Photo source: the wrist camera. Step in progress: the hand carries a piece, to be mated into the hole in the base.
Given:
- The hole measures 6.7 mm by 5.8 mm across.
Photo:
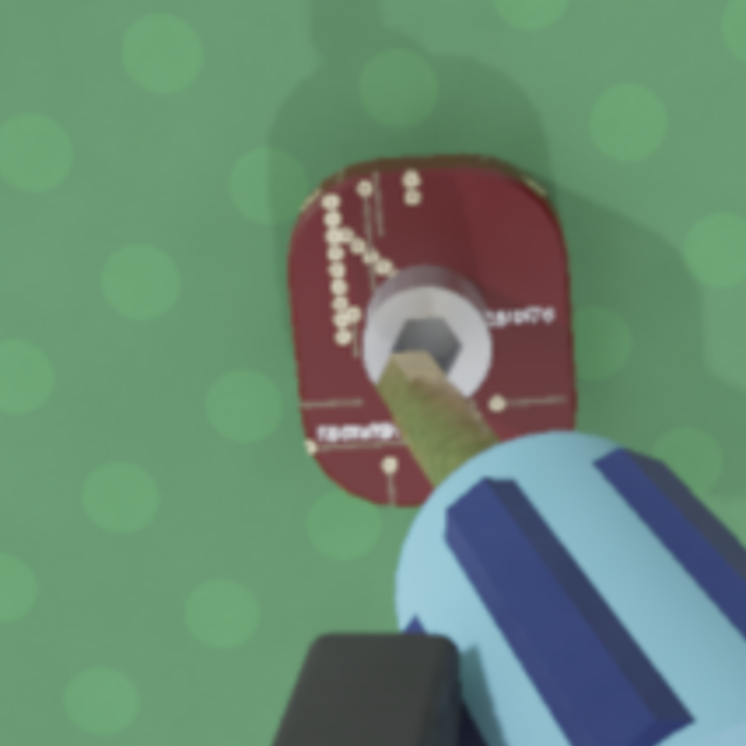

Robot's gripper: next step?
Tilt the piece's rear end 11° left, pivoting on its tip. Roll it 2° counterclockwise, as seen from its rear end. Move the piece 1.5 mm right and 2.0 mm closer to the camera. Then push it straight in.
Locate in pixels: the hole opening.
(427, 349)
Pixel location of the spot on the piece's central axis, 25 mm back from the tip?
(464, 460)
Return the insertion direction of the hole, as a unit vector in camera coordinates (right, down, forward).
[-0.10, -0.34, 0.94]
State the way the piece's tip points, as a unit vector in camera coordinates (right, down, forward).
[-0.28, -0.31, 0.91]
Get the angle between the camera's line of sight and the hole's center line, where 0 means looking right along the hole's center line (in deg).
15
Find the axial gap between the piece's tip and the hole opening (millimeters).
3.9
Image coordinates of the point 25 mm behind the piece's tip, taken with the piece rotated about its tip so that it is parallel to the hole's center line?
(405, 468)
